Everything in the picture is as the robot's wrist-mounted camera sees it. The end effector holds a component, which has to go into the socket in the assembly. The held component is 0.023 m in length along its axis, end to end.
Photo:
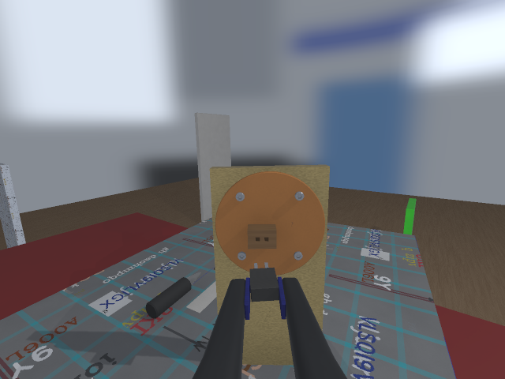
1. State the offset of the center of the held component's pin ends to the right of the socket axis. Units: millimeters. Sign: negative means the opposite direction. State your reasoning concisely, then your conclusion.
Leading end at [260, 264], socket at [262, 239]
Gap along the axis ≈ 23.8 mm
Pushed straight in, it lands at [260, 242]
Its miss has a component of 2.0 px left
Scale that way ≈ 1.71 px/mm
Offset = 2.0 / 1.71 = 1.2 mm
Answer: -1.2
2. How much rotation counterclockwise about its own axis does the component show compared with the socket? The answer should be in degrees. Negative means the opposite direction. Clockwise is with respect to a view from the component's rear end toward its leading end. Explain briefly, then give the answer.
Across its leading end, its midline runs from [254, 264] to [267, 263]
Matched to the socket, that would run from [254, 264] to [267, 264]
So it's rolled about 2° counterclockwise
Answer: 2
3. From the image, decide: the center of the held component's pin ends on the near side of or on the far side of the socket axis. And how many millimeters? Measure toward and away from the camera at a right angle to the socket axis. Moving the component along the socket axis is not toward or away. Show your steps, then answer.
Leading end at [260, 264], socket at [262, 239]
Gap along the axis ≈ 23.8 mm
Pushed straight in, it lands at [260, 242]
Its miss has a component of 3.3 px to the far side
Scale that way ≈ 1.6 px/mm
Offset = 3.3 / 1.6 = 2.1 mm
Answer: far side, 2.1 mm
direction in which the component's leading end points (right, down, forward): [-0.02, -0.20, 0.98]
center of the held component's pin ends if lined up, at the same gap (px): [263, 260]
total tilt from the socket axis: 3°
